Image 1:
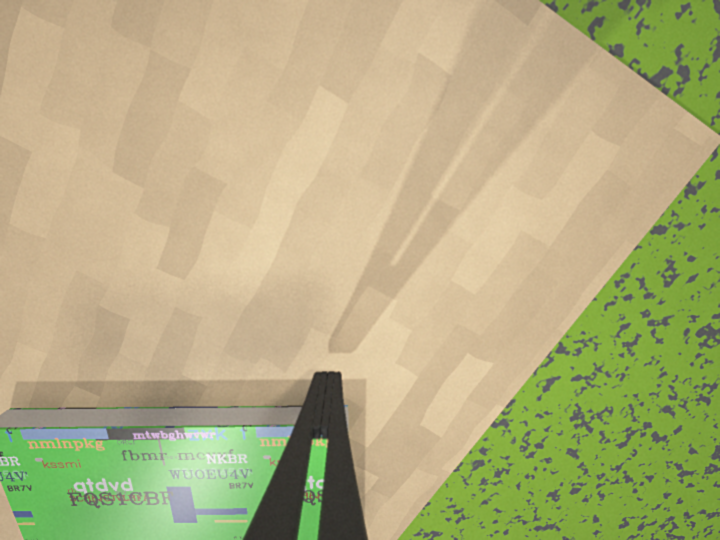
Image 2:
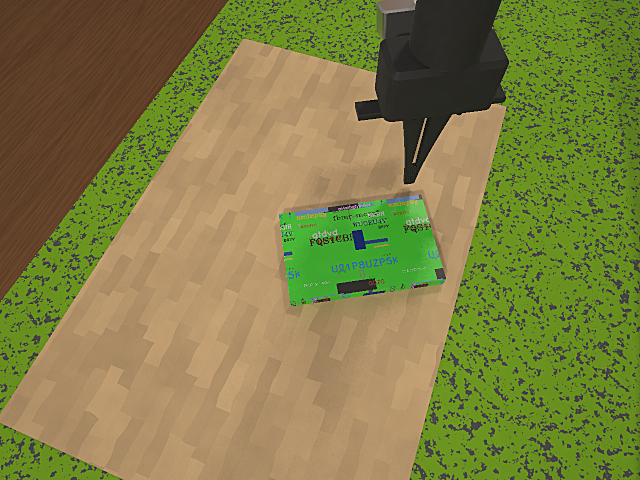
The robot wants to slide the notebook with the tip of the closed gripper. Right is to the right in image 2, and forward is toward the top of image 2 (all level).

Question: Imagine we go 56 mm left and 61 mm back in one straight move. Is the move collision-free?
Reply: No.
